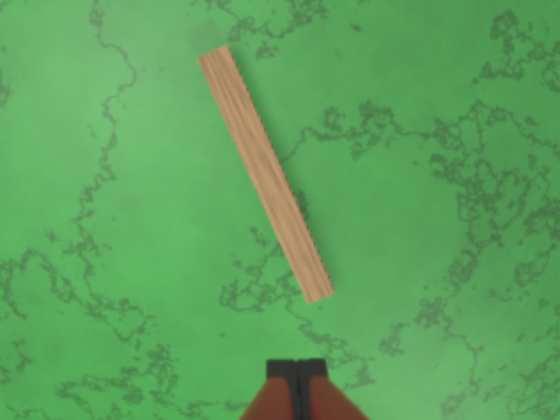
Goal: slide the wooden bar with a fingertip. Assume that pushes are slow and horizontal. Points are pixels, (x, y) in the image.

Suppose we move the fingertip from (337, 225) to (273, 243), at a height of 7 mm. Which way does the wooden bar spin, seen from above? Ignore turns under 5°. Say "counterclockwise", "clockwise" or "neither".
clockwise
